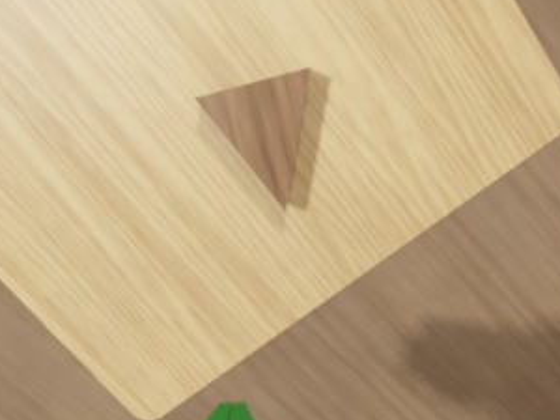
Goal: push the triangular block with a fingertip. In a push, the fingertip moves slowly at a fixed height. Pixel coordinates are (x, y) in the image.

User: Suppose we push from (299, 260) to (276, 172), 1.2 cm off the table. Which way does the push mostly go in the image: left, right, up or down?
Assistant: up

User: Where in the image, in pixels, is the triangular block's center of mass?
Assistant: (264, 125)

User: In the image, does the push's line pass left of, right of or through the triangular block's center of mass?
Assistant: Through it

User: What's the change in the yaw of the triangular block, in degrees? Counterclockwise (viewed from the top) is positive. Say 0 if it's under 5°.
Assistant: 0
